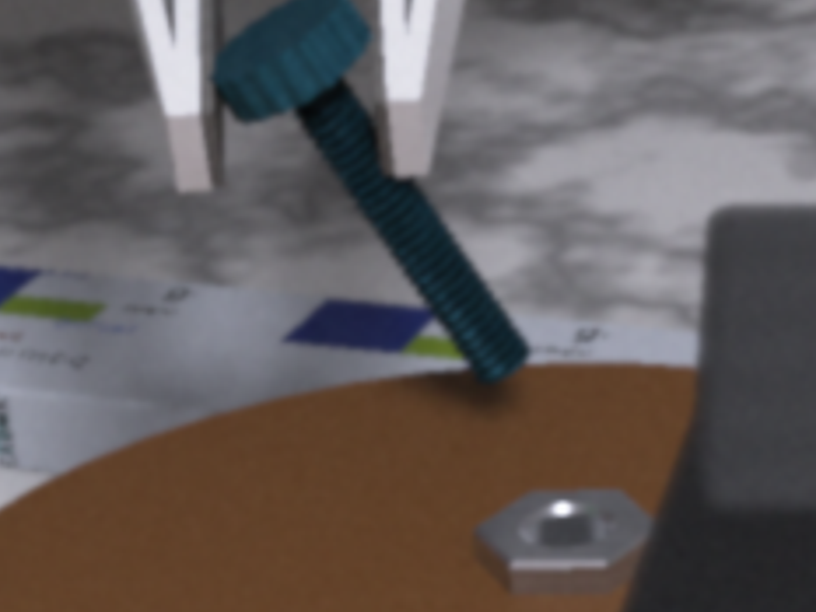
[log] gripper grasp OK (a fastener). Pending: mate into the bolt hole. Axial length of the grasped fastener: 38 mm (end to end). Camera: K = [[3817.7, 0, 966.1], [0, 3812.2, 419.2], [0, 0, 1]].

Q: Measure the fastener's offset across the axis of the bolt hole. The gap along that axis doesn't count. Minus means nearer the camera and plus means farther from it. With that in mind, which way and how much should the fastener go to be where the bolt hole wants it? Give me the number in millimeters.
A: -29 mm
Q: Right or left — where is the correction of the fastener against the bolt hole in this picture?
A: Right
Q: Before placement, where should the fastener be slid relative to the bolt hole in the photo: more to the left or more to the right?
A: It should be slid more to the right.
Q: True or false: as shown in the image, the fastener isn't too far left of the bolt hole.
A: False
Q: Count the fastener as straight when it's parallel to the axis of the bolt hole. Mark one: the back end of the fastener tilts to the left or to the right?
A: left
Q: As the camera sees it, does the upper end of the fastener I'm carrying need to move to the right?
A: Yes
